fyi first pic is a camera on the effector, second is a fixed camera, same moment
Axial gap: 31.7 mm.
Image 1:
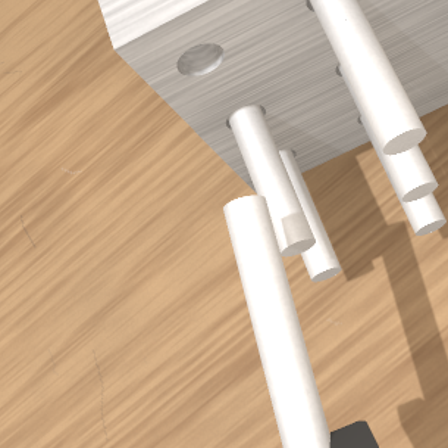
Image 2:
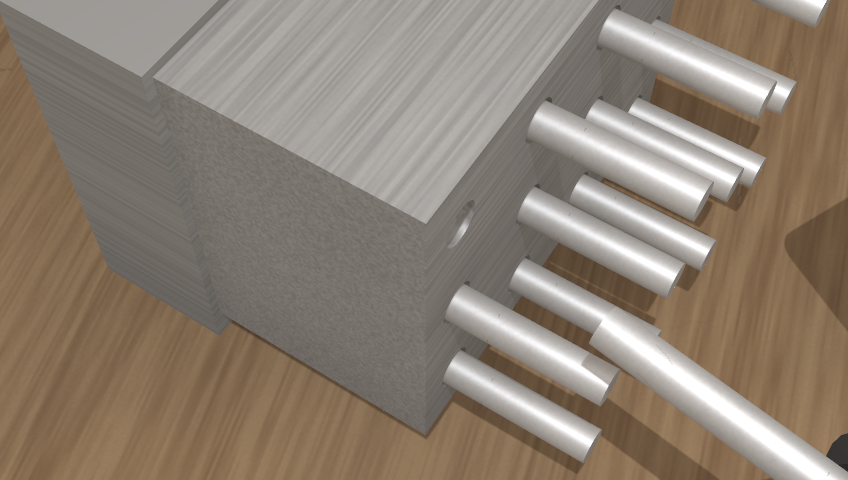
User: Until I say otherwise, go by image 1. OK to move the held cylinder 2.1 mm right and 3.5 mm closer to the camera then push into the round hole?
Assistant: Not yet. Swing the held cylinder's rear end 5.9 deg right and 5.1 deg closer to the camera, pivoting on its tip. Then make that move, and slide it straight in.
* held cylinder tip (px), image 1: (244, 203)
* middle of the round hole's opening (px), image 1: (200, 60)
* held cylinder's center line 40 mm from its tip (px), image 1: (300, 417)
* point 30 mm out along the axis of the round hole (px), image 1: (249, 185)
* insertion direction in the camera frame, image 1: [-0.34, -0.85, 0.40]
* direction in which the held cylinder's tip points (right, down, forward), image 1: [-0.25, -0.91, 0.32]
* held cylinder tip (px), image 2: (603, 325)
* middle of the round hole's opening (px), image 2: (460, 224)
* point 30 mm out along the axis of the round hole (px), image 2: (604, 301)
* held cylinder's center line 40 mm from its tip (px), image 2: (795, 465)
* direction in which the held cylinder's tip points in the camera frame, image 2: [-0.77, -0.57, 0.29]
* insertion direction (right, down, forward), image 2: [-0.84, -0.46, 0.29]
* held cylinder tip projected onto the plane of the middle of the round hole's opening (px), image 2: (452, 244)
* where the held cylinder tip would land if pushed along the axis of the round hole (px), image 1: (194, 73)
